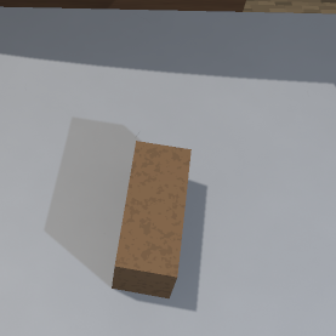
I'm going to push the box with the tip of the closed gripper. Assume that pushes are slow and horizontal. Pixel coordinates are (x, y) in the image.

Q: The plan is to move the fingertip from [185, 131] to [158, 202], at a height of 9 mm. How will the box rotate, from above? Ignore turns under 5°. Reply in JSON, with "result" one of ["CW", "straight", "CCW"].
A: {"result": "straight"}

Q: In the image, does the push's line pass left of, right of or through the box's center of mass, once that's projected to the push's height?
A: Through it

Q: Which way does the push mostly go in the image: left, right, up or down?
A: down
